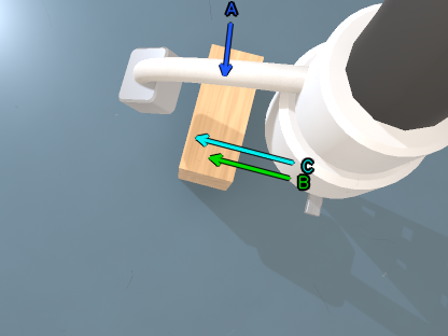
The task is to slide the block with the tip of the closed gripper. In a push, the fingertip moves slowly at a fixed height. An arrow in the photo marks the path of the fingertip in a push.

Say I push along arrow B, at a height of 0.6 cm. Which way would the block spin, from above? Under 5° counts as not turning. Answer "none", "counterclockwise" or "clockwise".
clockwise
